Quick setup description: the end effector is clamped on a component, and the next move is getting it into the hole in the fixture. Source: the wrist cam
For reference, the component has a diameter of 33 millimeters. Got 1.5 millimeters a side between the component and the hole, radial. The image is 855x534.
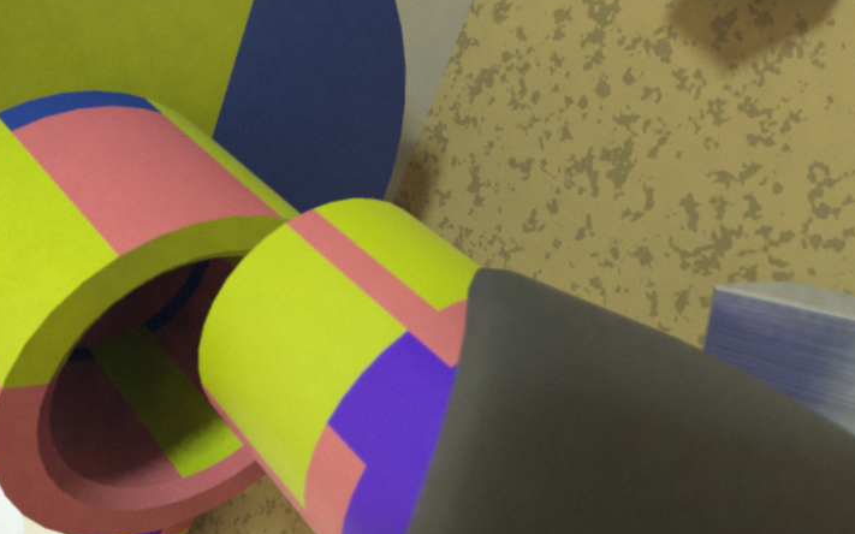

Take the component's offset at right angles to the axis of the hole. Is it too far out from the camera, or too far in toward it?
Too far in toward the camera, 4.3 mm.
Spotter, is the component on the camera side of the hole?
Yes
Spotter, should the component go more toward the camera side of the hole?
No
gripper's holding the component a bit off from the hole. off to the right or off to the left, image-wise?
to the right
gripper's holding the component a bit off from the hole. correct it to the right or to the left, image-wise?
to the left
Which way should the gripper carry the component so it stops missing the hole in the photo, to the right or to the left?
It should carry it to the left.
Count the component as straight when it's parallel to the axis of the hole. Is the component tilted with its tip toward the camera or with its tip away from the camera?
It's tilted 2.2° with its tip away from the camera.
